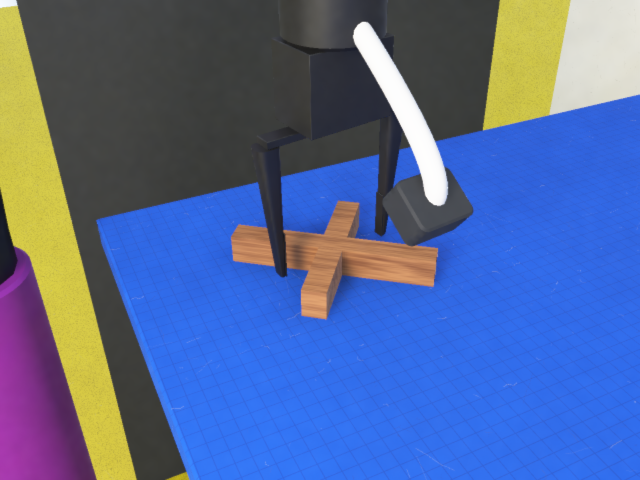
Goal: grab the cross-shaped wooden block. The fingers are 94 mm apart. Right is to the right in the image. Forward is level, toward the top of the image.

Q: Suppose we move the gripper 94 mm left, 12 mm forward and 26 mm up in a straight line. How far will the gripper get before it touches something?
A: About 21 mm
